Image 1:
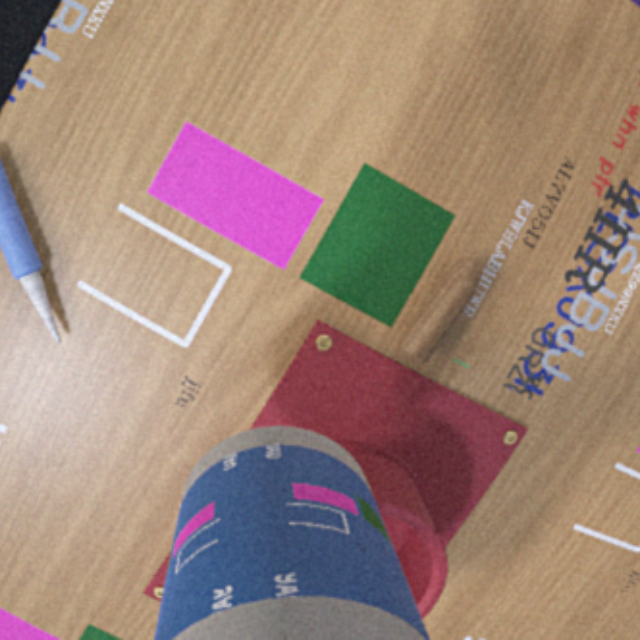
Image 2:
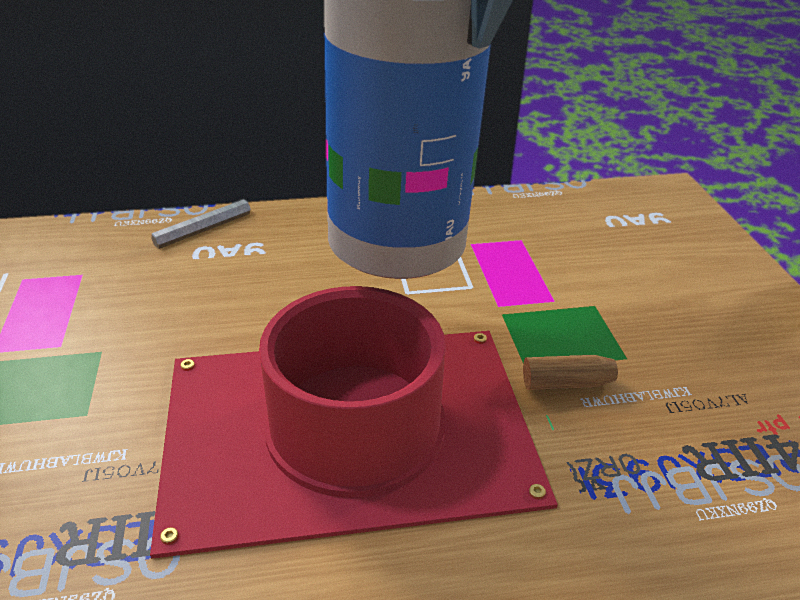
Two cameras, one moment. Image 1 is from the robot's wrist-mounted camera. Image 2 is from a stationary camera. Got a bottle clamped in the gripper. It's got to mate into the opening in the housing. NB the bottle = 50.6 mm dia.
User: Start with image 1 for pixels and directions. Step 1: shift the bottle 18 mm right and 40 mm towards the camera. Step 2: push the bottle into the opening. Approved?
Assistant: Not yet. That move goes the wrong way. Shift the bottle 18 mm right and 40 mm away from the camera. Then slide it straight in.
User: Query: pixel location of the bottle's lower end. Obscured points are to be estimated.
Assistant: (276, 507)
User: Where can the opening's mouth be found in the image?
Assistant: (350, 583)
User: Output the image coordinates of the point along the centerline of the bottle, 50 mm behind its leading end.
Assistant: (286, 619)
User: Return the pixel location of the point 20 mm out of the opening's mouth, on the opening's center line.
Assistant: (359, 622)
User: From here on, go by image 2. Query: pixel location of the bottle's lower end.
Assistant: (396, 241)
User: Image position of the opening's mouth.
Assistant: (352, 340)
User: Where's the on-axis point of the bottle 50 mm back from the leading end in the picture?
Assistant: (403, 113)
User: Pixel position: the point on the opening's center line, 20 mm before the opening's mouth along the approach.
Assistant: (351, 292)
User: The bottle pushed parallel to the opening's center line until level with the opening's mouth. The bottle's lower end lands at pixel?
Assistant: (396, 269)
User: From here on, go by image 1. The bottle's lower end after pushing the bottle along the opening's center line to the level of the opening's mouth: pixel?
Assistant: (275, 485)
